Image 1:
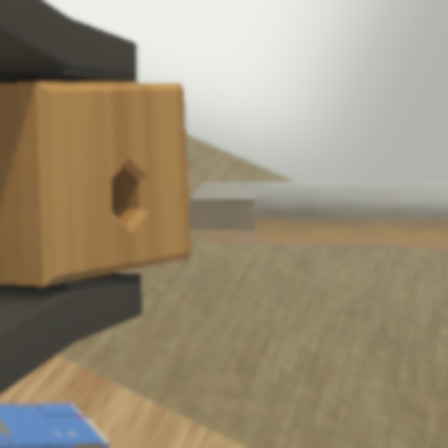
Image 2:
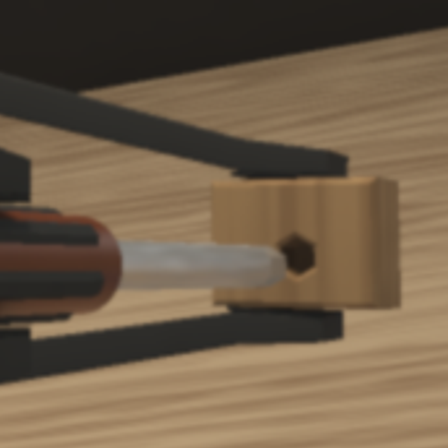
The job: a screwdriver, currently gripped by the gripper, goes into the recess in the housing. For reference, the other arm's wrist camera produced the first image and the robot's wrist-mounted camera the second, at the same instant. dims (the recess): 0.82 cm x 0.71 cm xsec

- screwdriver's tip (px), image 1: [201, 212]
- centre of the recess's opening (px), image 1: [130, 195]
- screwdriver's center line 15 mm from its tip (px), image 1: [304, 213]
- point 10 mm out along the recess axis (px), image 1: [191, 196]
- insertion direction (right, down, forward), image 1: [-0.78, 0.06, 0.62]
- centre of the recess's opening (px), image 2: [295, 256]
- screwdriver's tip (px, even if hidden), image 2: [269, 266]
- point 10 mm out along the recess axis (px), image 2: [278, 256]
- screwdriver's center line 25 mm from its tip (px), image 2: [221, 266]
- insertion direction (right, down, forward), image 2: [0.55, 0.09, 0.83]
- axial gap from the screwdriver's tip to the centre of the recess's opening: 12 mm
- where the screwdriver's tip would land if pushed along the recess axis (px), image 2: [290, 266]
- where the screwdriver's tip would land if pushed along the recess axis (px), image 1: [126, 211]
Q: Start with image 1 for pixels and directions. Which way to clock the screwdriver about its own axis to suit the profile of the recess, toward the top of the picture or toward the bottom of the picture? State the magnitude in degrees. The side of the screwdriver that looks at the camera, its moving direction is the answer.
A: 0°
